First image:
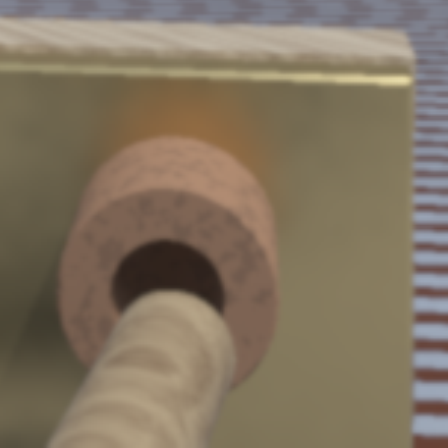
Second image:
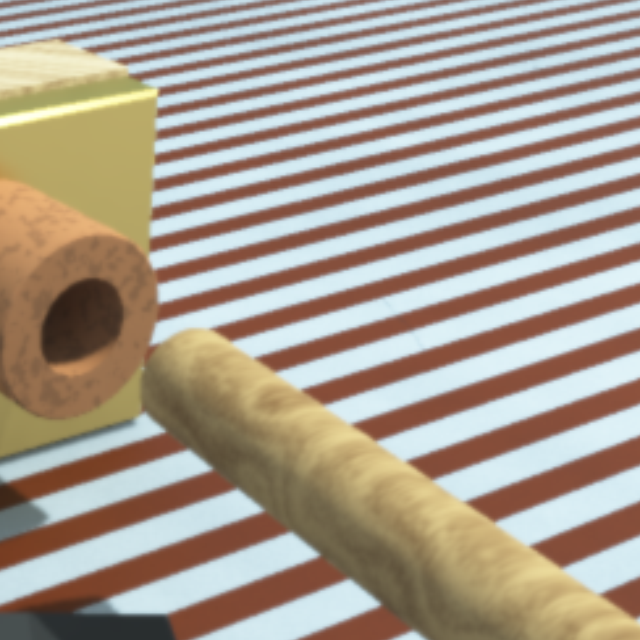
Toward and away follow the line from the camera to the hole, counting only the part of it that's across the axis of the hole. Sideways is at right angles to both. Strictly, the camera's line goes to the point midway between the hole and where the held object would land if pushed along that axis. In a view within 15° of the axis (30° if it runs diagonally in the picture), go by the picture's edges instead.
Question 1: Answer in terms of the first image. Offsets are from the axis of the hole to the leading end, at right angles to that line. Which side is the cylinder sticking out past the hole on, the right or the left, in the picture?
right

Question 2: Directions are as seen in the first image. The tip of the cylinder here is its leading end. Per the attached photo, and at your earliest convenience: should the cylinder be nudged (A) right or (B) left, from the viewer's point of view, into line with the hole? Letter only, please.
B

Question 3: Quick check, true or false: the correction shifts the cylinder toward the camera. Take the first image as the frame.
False

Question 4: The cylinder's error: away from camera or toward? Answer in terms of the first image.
Toward the camera.

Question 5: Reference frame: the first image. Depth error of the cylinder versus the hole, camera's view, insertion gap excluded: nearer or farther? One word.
nearer

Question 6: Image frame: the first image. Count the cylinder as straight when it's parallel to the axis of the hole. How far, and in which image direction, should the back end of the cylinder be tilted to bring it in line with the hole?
7° to the right

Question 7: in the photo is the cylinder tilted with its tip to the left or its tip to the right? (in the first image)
right
